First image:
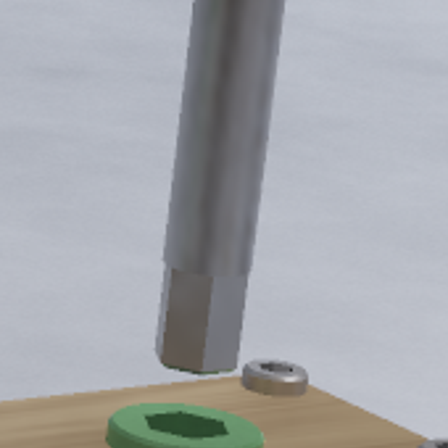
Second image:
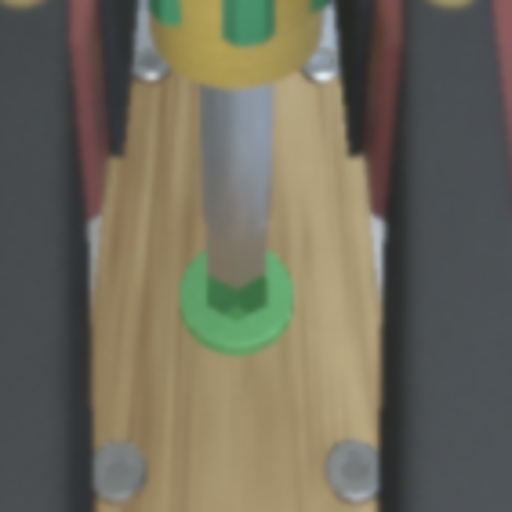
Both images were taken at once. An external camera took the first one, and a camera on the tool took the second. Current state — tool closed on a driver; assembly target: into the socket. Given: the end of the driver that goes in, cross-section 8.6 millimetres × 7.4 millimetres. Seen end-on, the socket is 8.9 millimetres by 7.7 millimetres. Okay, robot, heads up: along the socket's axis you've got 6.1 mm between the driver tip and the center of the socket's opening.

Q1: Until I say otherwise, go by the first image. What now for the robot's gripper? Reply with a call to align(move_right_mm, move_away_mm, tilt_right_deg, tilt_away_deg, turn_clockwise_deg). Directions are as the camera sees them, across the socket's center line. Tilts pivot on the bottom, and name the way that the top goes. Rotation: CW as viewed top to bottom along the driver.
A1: align(-0.1, -0.1, 0, 0, 0)
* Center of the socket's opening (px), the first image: (186, 425)
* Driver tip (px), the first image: (194, 364)
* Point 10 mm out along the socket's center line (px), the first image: (198, 326)
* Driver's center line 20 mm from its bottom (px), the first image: (219, 163)
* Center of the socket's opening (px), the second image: (236, 290)
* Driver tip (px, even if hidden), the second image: (236, 261)
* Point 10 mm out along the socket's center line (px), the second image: (236, 241)
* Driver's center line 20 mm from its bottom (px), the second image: (236, 155)
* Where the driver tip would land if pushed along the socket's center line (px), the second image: (236, 290)
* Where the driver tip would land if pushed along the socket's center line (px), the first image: (187, 425)
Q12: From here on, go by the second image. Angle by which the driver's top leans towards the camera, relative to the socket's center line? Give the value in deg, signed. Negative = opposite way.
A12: 0
